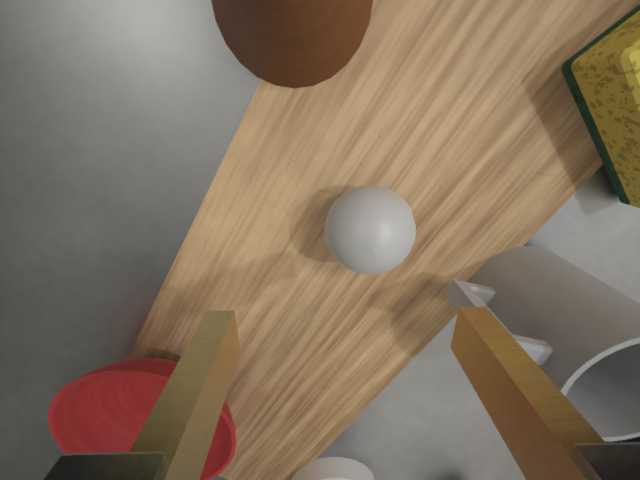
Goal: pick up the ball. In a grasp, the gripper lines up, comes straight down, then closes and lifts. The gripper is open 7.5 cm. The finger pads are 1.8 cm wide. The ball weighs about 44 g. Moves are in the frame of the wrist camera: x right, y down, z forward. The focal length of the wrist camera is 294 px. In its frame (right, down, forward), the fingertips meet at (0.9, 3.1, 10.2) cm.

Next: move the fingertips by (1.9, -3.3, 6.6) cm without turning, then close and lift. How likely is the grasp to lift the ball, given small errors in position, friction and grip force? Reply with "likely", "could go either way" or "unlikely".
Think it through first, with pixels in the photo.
Open fingertips: (303, 235) and (434, 234)
Their height above the table: 3.1 cm
Way in: clear.
The fingers overlap it by 2.1 cm from their tips.
Width at the pads: 4.9 cm
Once gripped, the pads press on it about 10° from head-on.
Weight: about 44 g
Center of mass: (369, 230), 0.1 cm horizontally from the middle of where it's gripped
The pads can hold that.
Answer: likely
